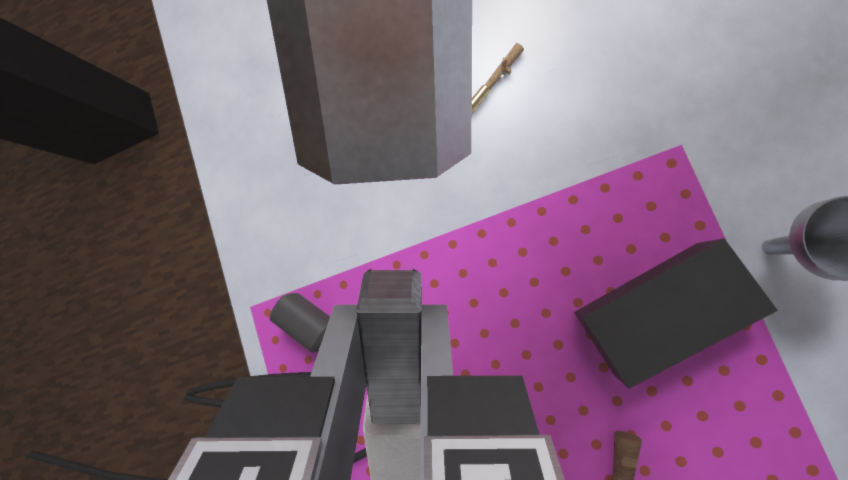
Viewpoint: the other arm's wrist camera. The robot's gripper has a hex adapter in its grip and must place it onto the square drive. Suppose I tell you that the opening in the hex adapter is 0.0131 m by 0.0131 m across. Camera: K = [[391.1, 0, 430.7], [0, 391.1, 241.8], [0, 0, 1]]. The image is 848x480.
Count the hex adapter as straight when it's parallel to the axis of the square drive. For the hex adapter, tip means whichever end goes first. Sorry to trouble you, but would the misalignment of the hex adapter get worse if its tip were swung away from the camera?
No
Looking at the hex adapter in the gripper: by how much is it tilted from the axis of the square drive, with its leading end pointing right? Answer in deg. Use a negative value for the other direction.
2
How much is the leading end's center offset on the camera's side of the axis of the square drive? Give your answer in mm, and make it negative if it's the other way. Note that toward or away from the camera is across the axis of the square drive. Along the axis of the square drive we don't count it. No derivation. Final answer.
-4
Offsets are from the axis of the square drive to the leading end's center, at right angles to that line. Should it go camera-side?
Yes.
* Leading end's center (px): x=386, y=160
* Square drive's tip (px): x=390, y=283
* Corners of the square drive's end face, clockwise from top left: x=367, y=267, x=416, y=267, x=415, y=301, x=361, y=301
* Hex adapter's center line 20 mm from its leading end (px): x=374, y=32
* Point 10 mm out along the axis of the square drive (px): x=387, y=243
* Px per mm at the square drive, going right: 4.9
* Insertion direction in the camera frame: [-0.01, 0.82, 0.57]
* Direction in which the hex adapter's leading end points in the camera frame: [0.04, 0.90, 0.43]
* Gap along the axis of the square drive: 25 mm
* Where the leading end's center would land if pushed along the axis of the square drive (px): x=392, y=269
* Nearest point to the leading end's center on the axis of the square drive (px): x=383, y=171
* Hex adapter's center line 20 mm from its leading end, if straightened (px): x=378, y=33
